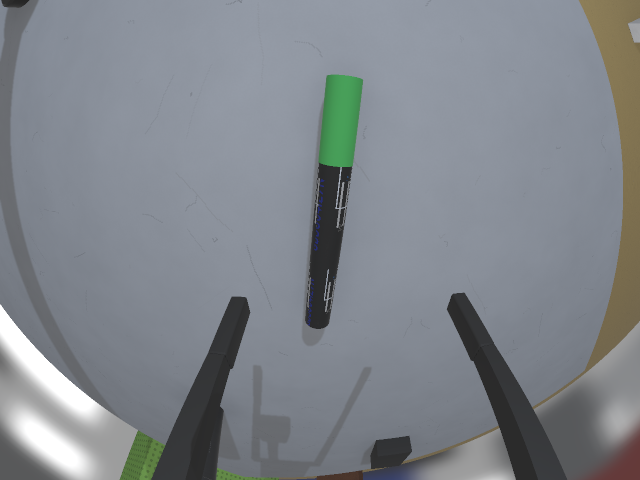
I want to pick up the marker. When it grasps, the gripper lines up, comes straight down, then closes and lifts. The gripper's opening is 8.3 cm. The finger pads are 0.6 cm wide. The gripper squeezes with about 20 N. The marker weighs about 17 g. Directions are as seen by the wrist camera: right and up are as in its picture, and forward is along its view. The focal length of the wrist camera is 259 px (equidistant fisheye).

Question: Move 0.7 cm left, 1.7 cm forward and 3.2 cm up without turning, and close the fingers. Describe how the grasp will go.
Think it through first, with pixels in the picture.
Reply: Open fingertips: (243, 228) and (421, 227)
Their height above the table: 2.3 cm
Way in: clear.
Between the pads: nothing. They close 0.7 cm short of it.
Answer: The fingers miss it, and close on air.

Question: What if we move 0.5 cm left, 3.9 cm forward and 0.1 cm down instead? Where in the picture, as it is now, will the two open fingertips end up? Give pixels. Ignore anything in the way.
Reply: (258, 289) and (407, 288)

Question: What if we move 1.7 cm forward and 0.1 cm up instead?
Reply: (258, 293) and (432, 291)

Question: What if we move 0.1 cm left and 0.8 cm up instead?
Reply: (244, 284) and (446, 282)

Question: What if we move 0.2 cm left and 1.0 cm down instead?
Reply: (245, 327) and (443, 323)
